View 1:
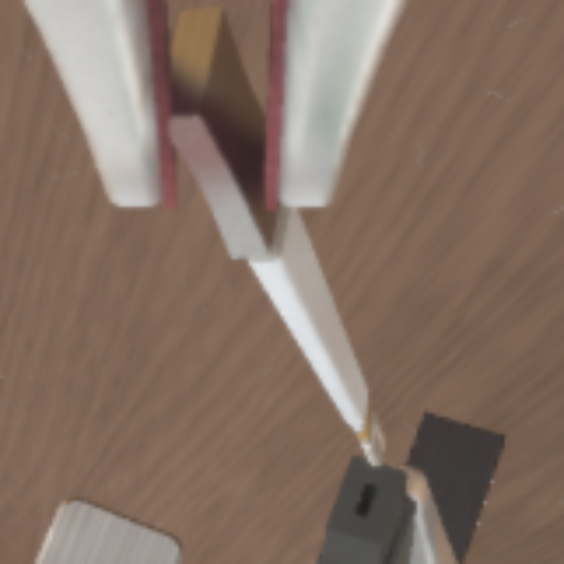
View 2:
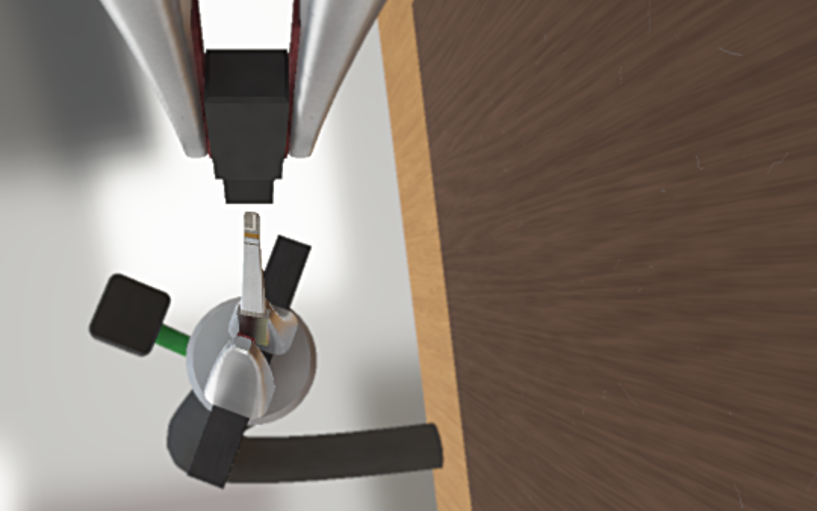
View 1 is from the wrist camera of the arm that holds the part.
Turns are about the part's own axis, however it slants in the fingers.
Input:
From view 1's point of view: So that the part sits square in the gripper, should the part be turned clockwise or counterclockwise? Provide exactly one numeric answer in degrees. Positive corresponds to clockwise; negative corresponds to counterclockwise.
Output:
-10
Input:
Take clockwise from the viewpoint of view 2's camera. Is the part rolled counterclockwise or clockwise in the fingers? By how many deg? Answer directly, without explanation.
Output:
counterclockwise, 10 degrees
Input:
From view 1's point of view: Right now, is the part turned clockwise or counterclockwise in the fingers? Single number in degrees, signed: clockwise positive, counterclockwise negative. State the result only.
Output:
10
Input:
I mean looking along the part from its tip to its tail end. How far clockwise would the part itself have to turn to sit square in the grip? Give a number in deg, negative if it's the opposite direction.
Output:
10
